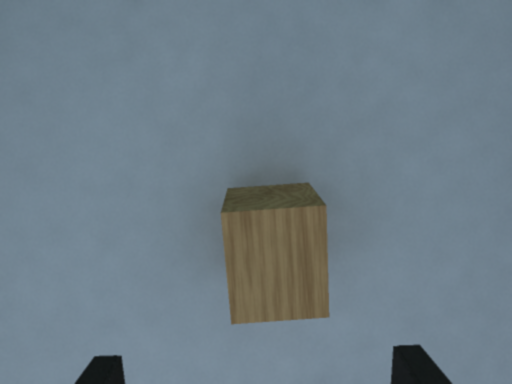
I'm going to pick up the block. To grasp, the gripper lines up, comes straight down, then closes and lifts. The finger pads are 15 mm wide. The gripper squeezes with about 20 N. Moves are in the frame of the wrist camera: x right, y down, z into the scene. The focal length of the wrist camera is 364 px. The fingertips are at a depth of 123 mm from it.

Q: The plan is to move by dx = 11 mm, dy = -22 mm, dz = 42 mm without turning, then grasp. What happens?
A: The fingers miss it, and close on air.
